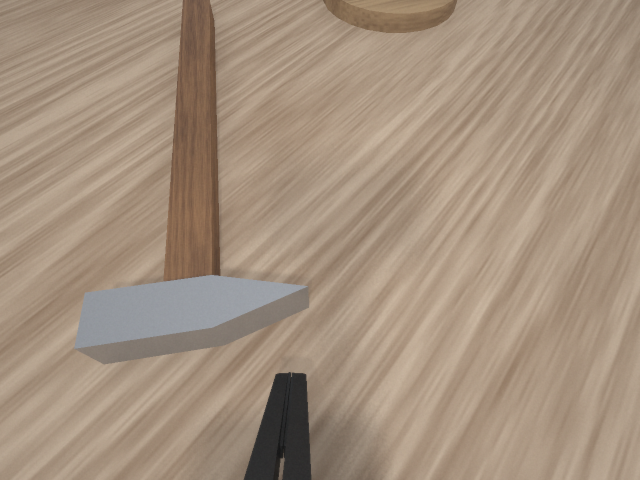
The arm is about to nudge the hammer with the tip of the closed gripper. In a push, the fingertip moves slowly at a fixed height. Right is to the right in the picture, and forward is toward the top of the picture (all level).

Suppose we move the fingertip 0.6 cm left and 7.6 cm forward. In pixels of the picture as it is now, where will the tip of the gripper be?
(284, 205)

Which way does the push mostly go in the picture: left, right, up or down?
up

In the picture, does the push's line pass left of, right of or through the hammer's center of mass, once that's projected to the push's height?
Right of it

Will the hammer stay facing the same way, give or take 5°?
No

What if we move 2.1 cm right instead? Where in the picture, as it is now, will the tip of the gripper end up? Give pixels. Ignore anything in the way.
(350, 377)

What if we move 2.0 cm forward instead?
(293, 322)

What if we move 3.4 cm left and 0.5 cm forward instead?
(197, 362)
